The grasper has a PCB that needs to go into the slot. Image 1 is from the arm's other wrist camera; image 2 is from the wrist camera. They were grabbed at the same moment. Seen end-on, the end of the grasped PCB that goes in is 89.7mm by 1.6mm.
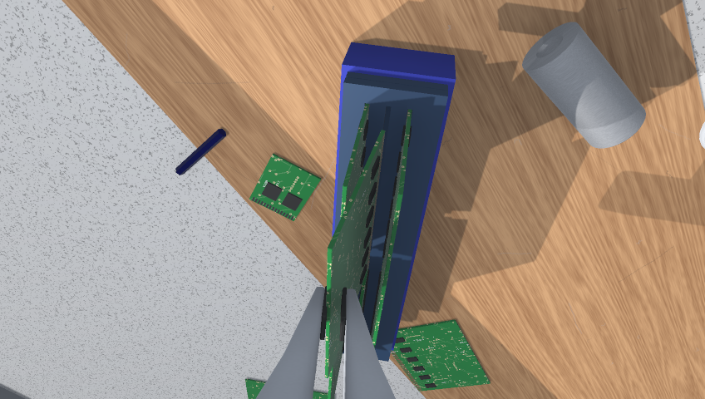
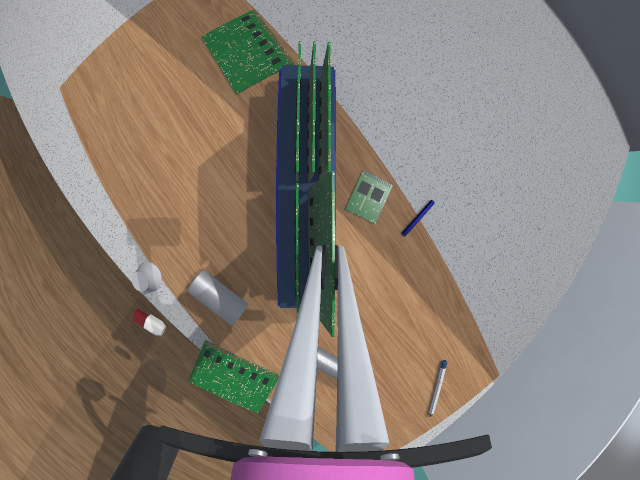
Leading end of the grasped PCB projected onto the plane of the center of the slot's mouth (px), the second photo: (308, 245)
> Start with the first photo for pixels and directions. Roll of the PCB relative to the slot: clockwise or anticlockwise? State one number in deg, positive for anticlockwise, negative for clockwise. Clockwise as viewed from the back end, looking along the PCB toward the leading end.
0
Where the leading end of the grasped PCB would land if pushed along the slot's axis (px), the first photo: (377, 187)
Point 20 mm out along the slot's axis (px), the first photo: (373, 213)
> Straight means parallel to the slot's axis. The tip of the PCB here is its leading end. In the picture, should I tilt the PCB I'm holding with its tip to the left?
Yes
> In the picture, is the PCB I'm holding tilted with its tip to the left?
No
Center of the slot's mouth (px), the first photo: (377, 187)
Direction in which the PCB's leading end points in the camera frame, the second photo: [-0.21, -0.04, 0.98]
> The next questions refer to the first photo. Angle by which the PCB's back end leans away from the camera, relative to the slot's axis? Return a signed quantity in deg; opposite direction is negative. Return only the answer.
5
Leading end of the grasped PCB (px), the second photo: (309, 248)
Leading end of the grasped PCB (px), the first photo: (374, 207)
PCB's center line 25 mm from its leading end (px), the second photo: (316, 250)
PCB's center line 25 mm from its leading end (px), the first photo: (358, 246)
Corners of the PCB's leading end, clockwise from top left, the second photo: (308, 191), (310, 191), (311, 303), (309, 303)
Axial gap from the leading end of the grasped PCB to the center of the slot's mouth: 16 mm
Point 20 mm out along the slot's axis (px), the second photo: (309, 249)
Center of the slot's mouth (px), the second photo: (308, 245)
